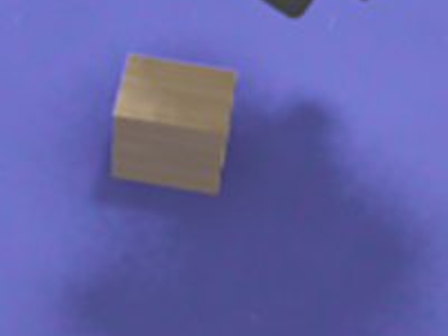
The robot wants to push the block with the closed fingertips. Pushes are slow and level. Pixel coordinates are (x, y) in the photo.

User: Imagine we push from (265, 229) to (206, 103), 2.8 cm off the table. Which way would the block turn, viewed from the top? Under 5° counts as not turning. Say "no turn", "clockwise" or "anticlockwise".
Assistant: anticlockwise
